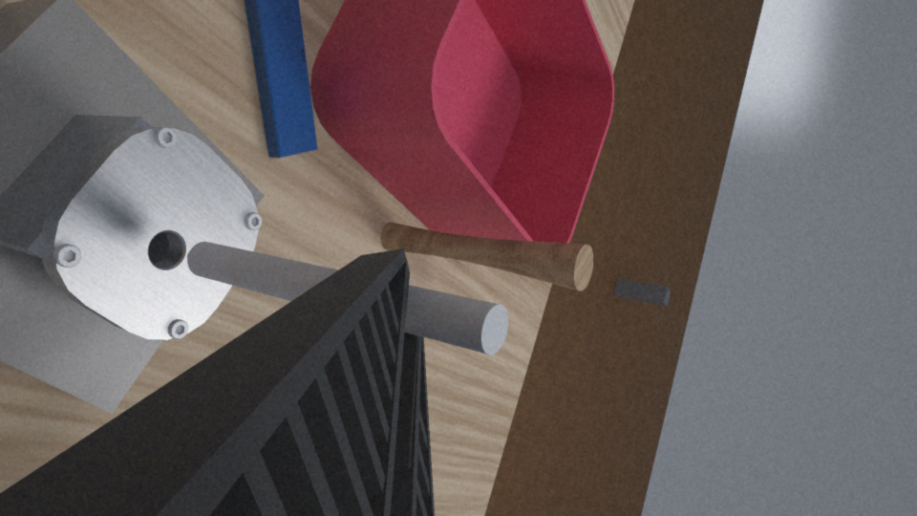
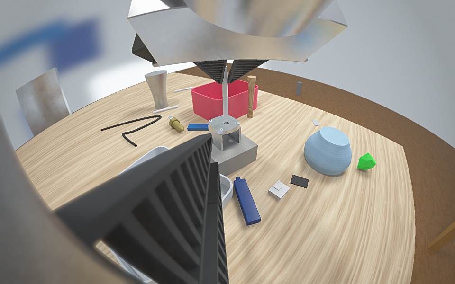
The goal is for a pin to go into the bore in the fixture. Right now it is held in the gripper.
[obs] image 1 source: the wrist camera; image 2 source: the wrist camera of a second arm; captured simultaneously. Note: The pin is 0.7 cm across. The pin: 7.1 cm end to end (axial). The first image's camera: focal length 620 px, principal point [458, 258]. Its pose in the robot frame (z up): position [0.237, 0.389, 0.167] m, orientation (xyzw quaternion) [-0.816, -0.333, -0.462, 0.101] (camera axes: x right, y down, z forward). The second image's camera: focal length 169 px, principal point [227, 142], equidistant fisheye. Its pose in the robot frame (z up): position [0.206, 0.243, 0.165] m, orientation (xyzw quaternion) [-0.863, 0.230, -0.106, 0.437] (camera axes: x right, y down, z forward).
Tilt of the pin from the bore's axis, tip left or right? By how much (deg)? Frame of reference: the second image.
0 degrees
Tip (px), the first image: [191, 256]
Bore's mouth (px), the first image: [167, 250]
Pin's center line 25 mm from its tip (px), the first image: [273, 275]
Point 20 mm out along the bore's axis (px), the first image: [226, 264]
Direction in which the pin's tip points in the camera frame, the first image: [-0.82, -0.14, 0.55]
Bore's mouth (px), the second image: [226, 122]
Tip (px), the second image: [225, 117]
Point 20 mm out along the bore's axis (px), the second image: [225, 110]
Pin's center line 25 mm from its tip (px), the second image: [225, 100]
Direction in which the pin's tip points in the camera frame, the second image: [0.02, 0.80, 0.60]
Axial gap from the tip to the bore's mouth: 8 mm
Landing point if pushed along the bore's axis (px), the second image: [226, 122]
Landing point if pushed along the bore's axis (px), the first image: [167, 250]
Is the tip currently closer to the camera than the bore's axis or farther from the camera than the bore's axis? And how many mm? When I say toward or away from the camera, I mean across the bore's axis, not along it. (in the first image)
0 mm
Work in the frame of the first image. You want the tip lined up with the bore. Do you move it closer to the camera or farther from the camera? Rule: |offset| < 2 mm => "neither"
neither
